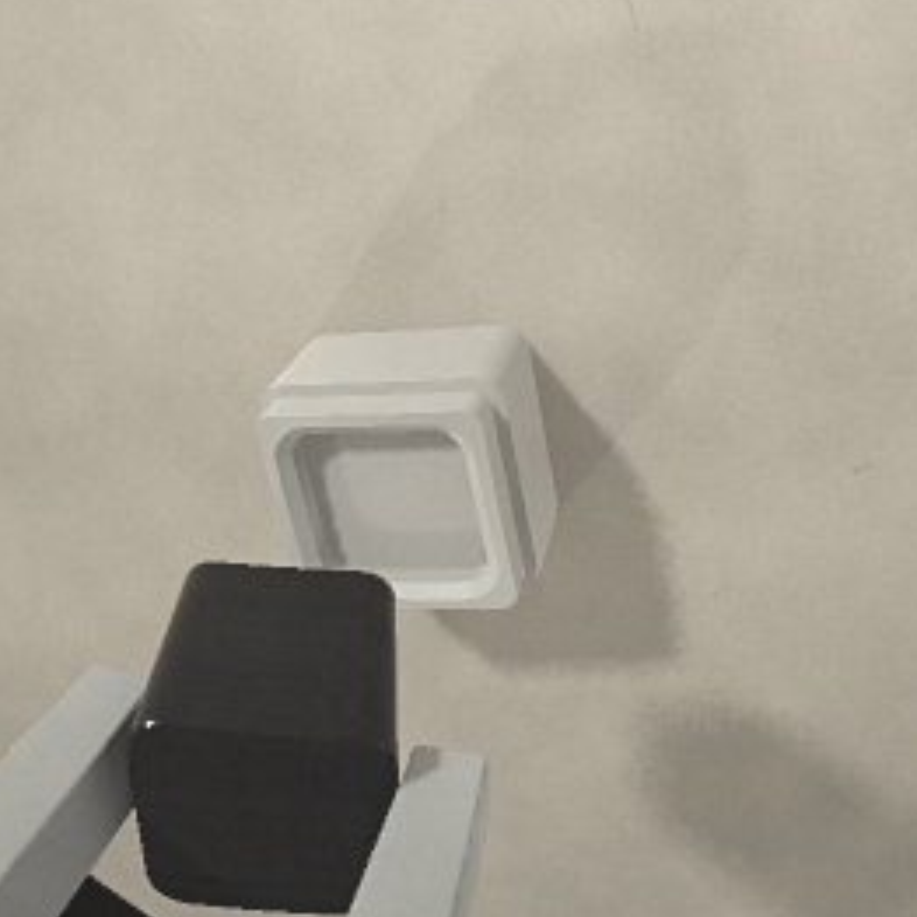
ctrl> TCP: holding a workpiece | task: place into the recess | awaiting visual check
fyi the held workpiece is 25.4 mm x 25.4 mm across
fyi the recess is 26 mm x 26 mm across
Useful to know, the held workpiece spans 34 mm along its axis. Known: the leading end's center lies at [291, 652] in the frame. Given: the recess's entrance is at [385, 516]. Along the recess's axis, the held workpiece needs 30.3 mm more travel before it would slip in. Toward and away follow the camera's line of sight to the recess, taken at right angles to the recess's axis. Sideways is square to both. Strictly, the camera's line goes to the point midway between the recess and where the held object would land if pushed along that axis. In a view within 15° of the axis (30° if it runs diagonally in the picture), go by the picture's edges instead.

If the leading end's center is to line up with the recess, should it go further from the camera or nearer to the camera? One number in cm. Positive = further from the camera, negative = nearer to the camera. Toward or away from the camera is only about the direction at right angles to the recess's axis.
-0.4
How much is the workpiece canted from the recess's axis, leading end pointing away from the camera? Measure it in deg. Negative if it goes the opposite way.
+13
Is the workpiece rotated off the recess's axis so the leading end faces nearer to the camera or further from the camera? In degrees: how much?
Further, 13°
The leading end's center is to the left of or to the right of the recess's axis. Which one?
Left
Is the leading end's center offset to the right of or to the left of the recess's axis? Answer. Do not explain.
Left
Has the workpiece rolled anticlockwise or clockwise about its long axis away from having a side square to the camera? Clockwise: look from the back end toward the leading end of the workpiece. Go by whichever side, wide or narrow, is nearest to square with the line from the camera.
Anticlockwise
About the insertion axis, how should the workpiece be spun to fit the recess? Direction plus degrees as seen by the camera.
CCW 12°
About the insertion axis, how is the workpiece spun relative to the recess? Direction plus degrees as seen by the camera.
CW 12°
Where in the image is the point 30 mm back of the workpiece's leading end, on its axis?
[269, 802]
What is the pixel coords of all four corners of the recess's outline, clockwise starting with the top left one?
[281, 439], [456, 435], [490, 588], [321, 587]
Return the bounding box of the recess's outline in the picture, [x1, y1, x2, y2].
[281, 435, 490, 588]
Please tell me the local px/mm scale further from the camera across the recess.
5.4
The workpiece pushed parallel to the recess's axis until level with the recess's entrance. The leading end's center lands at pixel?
[362, 530]
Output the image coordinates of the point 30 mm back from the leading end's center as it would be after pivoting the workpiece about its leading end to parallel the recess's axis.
[195, 813]
